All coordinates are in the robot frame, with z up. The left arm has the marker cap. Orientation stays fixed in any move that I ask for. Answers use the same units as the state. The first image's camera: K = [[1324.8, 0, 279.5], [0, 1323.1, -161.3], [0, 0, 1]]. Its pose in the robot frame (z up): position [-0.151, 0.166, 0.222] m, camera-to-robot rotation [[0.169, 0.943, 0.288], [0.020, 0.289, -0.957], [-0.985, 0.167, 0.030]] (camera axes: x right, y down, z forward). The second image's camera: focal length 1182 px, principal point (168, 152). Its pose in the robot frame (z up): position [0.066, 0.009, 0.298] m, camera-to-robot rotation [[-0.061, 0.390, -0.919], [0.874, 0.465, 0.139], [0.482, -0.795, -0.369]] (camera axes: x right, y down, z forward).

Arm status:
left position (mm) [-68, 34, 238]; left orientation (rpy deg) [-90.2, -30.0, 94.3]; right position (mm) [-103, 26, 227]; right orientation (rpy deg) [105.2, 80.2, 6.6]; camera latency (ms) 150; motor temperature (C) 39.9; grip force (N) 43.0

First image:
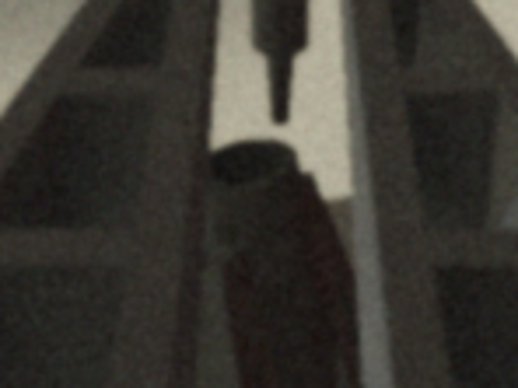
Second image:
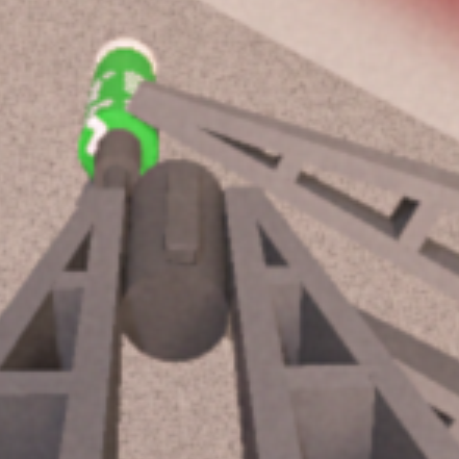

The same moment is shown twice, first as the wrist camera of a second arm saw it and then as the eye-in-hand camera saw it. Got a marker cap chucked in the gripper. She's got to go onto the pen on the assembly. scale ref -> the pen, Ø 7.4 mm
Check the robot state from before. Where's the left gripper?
[-68, 34, 238]
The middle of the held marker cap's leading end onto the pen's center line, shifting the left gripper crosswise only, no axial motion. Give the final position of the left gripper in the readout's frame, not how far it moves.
[-67, 27, 234]
